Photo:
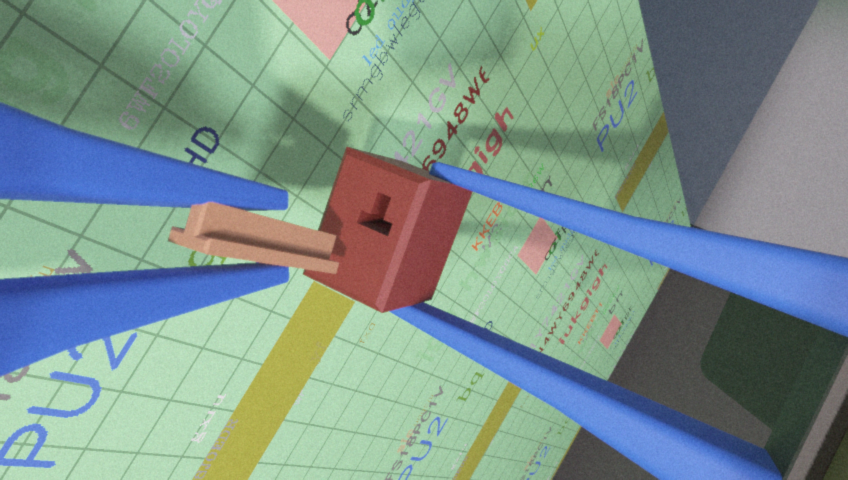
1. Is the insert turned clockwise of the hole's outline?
No.

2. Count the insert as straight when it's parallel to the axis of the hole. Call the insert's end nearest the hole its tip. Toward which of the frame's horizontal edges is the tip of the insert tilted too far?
Toward the bottom edge

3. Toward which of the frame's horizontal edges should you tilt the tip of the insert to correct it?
Toward the top edge

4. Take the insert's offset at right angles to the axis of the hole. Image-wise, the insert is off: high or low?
Low

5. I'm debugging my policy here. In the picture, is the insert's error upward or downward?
Downward

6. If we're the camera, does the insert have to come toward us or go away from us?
toward us

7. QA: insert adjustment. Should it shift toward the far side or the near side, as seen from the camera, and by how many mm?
Near side, 6.5 mm

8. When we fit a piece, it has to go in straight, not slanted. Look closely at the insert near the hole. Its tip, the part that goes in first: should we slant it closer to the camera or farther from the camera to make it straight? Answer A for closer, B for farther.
A

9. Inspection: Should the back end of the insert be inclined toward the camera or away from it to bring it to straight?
The back end should be inclined 2° away from the camera.

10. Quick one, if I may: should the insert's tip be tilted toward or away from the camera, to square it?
Toward
